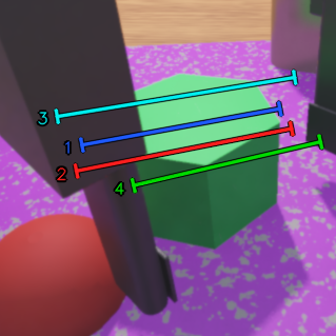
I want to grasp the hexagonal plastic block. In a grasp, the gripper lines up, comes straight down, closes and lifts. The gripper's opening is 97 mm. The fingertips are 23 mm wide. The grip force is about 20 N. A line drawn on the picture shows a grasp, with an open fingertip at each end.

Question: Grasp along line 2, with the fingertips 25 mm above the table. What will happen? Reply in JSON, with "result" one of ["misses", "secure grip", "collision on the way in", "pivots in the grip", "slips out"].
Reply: {"result": "secure grip"}
